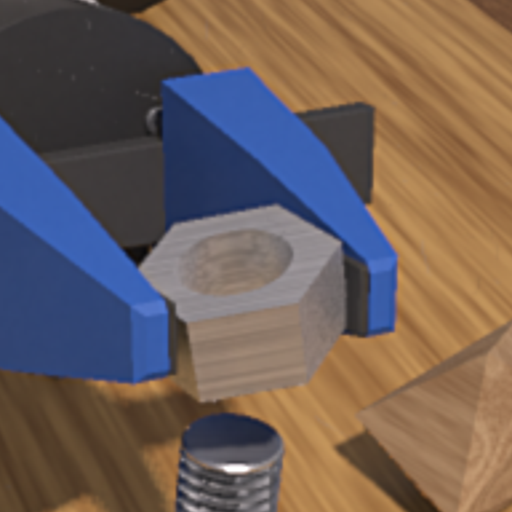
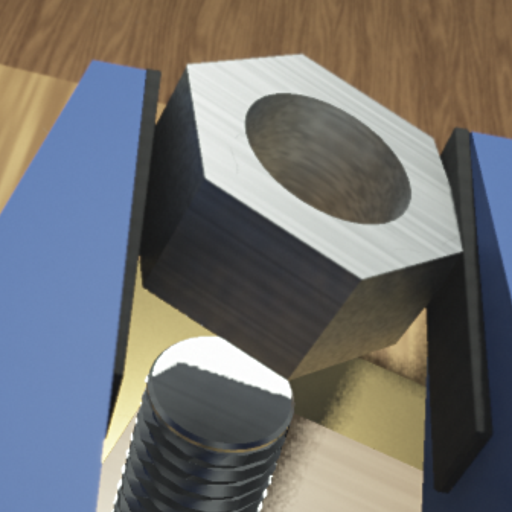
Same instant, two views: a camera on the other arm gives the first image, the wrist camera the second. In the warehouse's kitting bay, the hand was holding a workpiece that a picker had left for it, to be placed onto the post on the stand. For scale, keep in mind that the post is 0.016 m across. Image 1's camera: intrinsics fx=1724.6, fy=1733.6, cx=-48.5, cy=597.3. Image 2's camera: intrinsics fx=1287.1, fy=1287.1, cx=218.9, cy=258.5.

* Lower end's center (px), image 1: (244, 342)
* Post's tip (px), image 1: (232, 439)
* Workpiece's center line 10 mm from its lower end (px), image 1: (236, 283)
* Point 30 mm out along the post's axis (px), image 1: (251, 258)
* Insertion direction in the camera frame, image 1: [0.02, 0.78, 0.63]
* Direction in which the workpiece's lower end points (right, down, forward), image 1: [0.23, 0.73, 0.65]
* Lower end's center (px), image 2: (261, 260)
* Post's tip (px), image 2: (222, 388)
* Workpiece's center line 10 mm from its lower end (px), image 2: (310, 185)
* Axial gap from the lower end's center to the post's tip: 17.1 mm
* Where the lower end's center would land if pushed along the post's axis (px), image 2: (223, 382)
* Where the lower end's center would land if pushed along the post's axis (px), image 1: (234, 442)
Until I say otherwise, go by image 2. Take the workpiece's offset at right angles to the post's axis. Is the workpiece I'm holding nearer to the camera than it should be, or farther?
It's farther than it should be.
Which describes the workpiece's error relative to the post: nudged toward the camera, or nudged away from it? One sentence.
It's nudged away from the camera.
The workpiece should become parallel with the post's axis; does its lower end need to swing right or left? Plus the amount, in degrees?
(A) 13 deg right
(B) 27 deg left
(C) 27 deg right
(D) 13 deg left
A
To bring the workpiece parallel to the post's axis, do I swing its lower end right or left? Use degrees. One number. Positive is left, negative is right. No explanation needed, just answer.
-13
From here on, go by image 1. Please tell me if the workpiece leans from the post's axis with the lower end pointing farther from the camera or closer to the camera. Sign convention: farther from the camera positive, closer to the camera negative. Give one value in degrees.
5
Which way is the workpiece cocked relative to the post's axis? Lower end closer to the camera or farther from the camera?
Farther
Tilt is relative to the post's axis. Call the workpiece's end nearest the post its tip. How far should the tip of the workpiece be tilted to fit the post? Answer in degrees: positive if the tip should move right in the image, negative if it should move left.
-12°
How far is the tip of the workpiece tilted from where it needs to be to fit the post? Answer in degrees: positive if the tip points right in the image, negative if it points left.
+12°
